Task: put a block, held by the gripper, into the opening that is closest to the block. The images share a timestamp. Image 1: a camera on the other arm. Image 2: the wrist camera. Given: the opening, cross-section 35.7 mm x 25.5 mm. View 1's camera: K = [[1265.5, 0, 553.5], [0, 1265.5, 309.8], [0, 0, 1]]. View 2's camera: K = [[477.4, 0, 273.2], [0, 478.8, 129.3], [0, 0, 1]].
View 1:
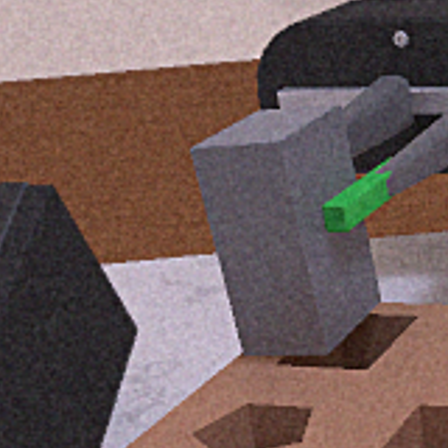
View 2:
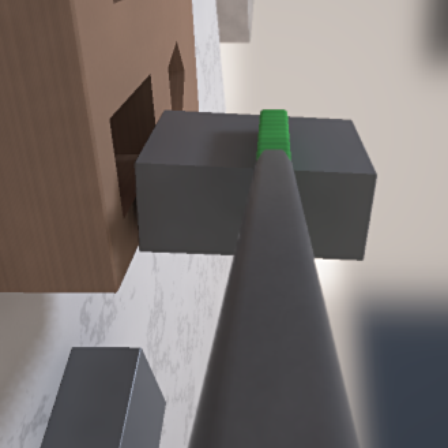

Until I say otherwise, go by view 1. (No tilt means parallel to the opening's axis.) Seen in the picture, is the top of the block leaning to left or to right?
left
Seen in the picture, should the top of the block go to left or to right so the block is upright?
right
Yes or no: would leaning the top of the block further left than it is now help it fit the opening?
no
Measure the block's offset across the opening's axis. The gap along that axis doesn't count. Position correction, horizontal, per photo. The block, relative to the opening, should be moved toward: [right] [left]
Right
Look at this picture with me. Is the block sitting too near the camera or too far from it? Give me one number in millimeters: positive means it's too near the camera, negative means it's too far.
-5 mm
